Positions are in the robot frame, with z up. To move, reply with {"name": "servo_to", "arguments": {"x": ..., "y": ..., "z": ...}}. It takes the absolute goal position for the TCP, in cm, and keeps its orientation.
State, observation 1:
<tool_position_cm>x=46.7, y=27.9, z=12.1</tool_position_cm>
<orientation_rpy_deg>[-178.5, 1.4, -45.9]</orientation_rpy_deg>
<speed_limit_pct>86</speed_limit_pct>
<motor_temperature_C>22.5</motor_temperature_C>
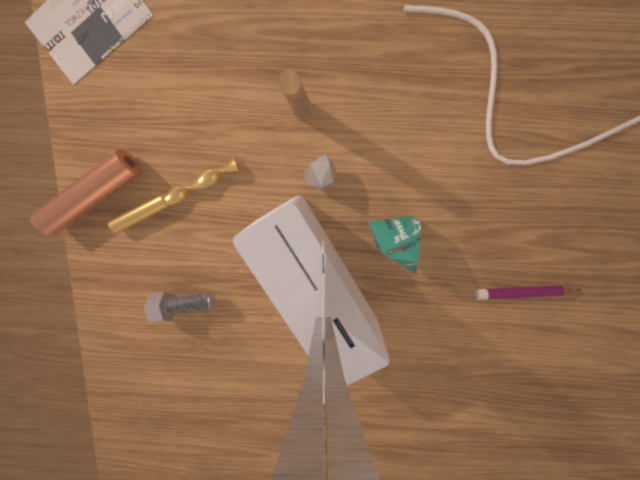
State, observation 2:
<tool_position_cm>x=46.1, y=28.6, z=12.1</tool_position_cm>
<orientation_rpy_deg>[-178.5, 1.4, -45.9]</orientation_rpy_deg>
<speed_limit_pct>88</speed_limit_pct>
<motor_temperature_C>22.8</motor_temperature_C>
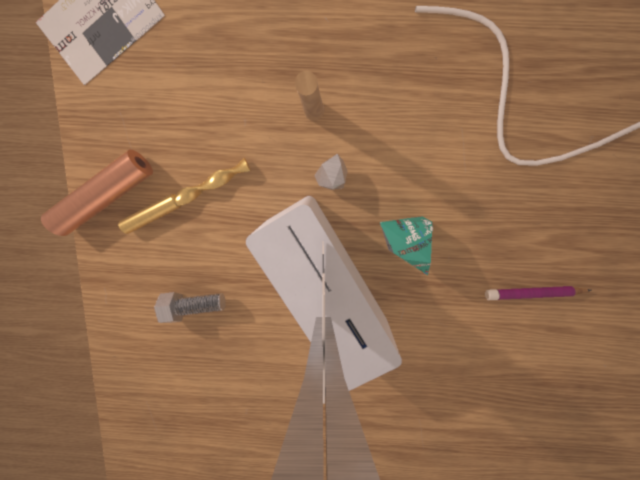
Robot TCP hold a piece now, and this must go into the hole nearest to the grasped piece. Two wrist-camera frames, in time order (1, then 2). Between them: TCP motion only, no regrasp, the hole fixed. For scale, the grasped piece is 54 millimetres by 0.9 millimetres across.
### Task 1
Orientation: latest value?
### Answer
[-178.5, 1.4, -45.9]
